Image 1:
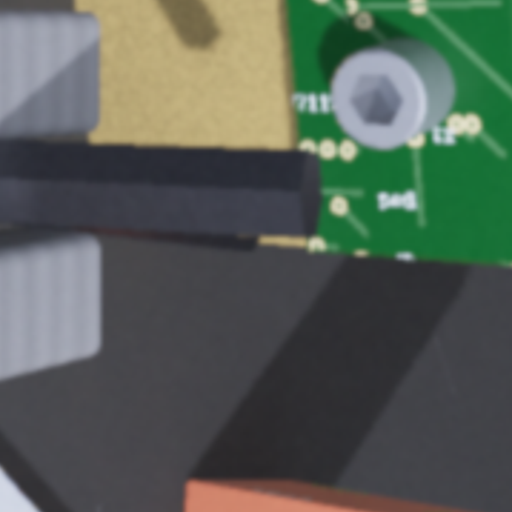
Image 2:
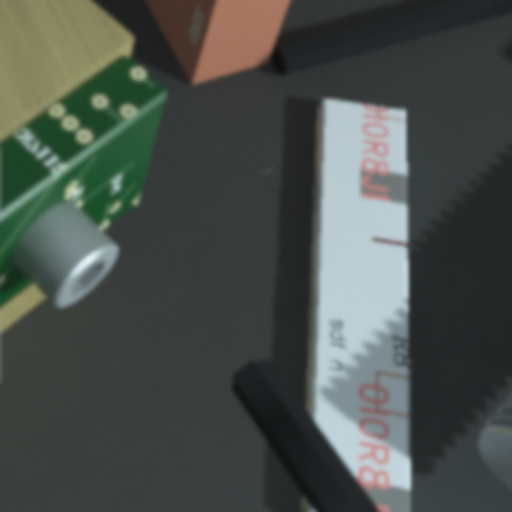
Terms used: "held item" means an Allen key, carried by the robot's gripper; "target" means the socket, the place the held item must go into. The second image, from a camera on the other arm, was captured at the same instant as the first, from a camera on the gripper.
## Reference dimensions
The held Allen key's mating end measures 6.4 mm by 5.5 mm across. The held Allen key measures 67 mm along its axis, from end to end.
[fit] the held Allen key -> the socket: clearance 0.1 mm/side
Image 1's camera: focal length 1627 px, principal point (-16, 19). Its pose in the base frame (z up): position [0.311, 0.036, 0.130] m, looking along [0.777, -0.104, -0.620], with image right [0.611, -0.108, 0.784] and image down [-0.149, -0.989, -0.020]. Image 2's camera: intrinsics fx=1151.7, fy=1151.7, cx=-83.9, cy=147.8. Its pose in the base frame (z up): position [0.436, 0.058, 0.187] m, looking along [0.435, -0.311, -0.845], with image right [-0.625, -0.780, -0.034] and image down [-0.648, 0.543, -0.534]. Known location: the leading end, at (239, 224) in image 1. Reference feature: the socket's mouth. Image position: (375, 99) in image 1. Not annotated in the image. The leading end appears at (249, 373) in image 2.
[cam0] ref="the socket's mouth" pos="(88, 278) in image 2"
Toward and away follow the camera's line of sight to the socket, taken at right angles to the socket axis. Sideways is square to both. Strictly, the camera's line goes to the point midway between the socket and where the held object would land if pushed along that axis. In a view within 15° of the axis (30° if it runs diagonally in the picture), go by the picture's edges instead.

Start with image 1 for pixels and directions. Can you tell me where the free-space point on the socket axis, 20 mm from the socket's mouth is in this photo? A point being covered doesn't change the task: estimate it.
(292, 136)

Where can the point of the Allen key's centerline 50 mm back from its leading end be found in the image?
(63, 193)

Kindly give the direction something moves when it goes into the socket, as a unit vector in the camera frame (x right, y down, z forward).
[0.61, -0.15, 0.78]

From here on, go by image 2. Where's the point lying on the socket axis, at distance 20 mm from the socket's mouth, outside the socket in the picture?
(201, 392)

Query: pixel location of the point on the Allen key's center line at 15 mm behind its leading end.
(317, 469)

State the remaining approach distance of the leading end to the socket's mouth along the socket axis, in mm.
21.2 mm

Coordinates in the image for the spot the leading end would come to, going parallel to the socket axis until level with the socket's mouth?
(133, 259)

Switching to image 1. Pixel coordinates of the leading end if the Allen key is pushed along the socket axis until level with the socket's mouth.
(330, 178)

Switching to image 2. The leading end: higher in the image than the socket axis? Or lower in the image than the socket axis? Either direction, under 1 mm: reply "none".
higher

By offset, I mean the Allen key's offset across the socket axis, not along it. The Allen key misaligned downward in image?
No

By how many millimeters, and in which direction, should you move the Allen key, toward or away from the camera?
9.5 mm toward the camera

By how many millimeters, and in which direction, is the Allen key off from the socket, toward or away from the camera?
9.5 mm away from the camera

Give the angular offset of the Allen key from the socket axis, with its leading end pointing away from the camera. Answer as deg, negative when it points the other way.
20

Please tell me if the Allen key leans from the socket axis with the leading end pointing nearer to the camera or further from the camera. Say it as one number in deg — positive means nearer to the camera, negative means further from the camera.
-20

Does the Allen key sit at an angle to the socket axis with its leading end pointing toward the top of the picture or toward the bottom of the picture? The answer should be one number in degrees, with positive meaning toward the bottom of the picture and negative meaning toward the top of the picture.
-10

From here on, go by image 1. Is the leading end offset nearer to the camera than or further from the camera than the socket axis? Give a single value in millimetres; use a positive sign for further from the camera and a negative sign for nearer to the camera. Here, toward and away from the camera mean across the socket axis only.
9.6

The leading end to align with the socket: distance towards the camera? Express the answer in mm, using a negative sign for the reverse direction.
9.6

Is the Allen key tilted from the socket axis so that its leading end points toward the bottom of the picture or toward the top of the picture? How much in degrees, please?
down, 10°

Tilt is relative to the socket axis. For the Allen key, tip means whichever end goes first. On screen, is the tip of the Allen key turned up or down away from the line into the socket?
down
